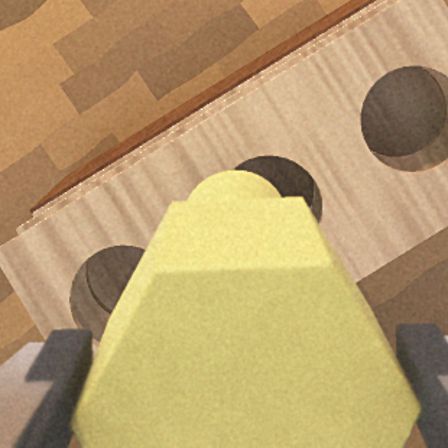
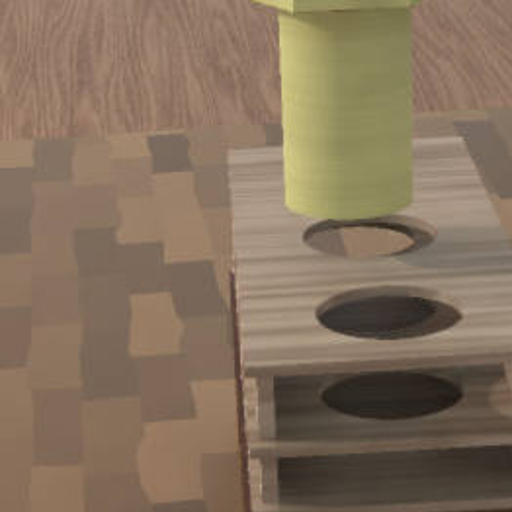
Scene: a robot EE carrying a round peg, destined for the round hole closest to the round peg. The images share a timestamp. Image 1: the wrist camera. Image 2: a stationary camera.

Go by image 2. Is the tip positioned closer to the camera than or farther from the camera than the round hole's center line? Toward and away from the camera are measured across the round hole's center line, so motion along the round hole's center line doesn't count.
Closer
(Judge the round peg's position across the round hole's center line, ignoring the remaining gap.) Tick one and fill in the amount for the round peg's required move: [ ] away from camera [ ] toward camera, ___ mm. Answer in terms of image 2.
Away from camera, 7.6 mm
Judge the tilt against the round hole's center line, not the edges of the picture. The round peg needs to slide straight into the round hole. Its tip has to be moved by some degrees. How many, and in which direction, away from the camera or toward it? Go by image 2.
2 degrees, away from the camera.
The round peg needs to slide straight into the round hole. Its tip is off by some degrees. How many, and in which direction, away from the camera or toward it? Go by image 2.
2 degrees, toward the camera.
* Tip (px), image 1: (235, 223)
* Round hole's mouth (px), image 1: (269, 209)
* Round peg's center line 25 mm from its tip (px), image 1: (237, 269)
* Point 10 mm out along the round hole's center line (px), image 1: (271, 224)
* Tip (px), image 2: (349, 200)
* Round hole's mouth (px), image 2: (369, 234)
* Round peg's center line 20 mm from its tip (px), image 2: (347, 100)
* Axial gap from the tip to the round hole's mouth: 9.8 mm
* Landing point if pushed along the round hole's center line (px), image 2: (350, 247)
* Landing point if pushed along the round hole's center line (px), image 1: (235, 209)
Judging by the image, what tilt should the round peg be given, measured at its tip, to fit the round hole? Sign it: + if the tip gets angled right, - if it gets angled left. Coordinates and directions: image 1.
2°
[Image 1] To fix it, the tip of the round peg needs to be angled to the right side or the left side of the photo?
It needs to be angled to the right side.
